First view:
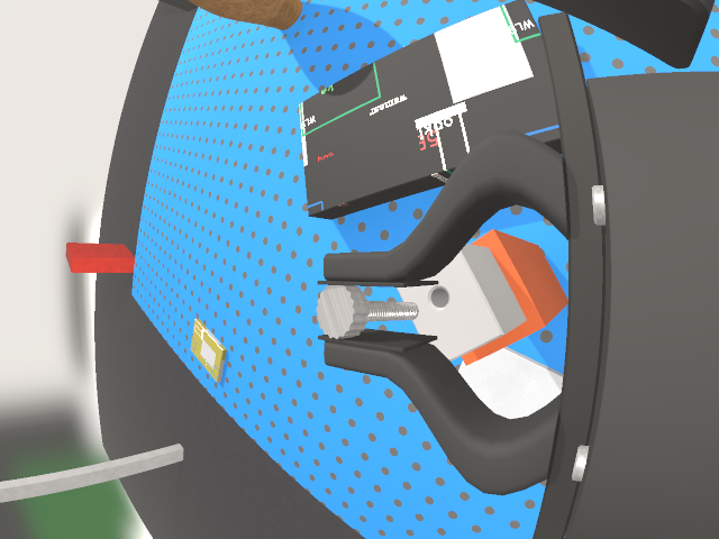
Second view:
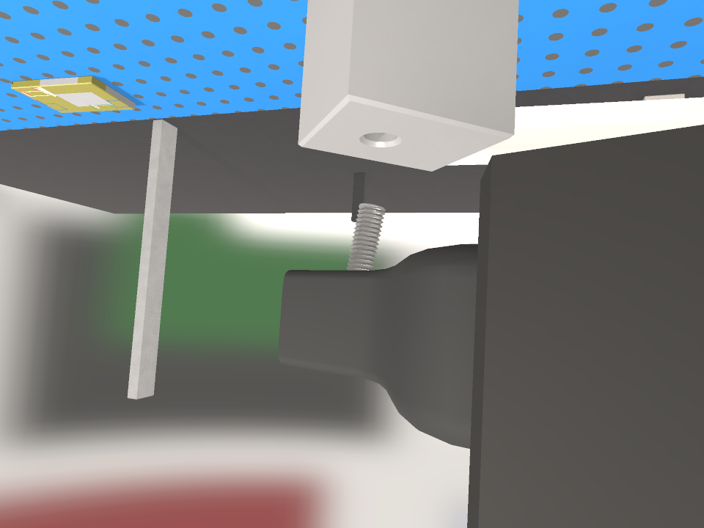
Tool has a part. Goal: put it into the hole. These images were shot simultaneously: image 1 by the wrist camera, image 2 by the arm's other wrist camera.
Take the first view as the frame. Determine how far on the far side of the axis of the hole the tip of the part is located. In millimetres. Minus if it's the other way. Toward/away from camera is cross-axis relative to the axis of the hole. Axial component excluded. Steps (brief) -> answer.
The first view: tip at (411, 311), hole at (438, 298)
The second view: tip at (372, 206), hole at (380, 140)
Let g be the gap along the axis, d the offset away from the first view's camera, and s the offset downward in the first view
s ≈ 2.2 mm
In the first view it looks 7.7 mm out along the axis: 0.43 g + 0.9 d - 0.02 s = 7.7
In the second view it looks 11.5 mm out along the axis: 0.94 g + 0.24 d + 0.23 s = 11.5
Solving: g = 10.8 mm, d = 3.4 mm
Final answer: 3.4
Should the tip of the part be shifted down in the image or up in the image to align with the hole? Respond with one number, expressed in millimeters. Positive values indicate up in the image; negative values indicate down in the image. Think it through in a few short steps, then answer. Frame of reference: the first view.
Tip at (411, 311), hole at (438, 298)
Gap along the axis ≈ 10.8 mm
Pushed straight in, it lands at (429, 307)
Its miss has a component of 7.7 px down in the image
Scale that way ≈ 3.42 px/mm
Offset = 7.7 / 3.42 = 2.3 mm
Final answer: 2.3
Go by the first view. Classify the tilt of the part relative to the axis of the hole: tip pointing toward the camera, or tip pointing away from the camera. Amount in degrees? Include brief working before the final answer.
If it were straight, the part would be seen about 30° from end-on
It's seen about 36° from end-on
Its back end leans 36 - 30 = 6° away from the camera, so its tip points toward the camera
Final answer: Toward, 6 degrees
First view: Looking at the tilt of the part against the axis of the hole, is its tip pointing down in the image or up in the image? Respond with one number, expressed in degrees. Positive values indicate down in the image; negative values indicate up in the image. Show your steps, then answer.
Tip at (411, 311)
20 mm back along its center line: (360, 311)
If it were straight, that would be at (367, 319)
The difference has a component of 9.5 px up in the image
At about 4.42 px/mm, that's 9.5 / 4.42 = 2.1 mm
Its back end leans asin(2.1 / 20) = 6° that way, so its tip points down in the image
Final answer: 6
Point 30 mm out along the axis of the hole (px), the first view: (380, 307)
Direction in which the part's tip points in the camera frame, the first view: [0.69, 0.09, 0.72]
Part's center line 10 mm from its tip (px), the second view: (361, 261)
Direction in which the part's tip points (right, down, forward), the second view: [0.20, -0.98, 0.08]
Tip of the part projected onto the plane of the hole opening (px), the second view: (375, 147)
